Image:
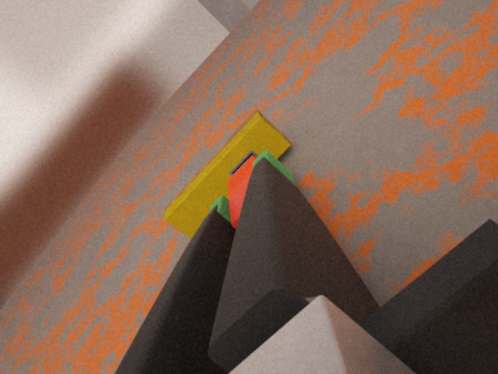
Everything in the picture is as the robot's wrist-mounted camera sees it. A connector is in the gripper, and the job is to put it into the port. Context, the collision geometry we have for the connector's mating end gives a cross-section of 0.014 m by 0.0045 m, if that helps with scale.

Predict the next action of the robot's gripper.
It's lined up and straight, so guide it straight in.
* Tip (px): (245, 167)
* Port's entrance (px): (245, 166)
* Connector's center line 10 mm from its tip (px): (247, 175)
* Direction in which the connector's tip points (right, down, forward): [-0.09, -0.44, 0.89]
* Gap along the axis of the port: 2 mm
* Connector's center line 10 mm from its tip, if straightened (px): (247, 175)
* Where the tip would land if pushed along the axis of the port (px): (245, 166)
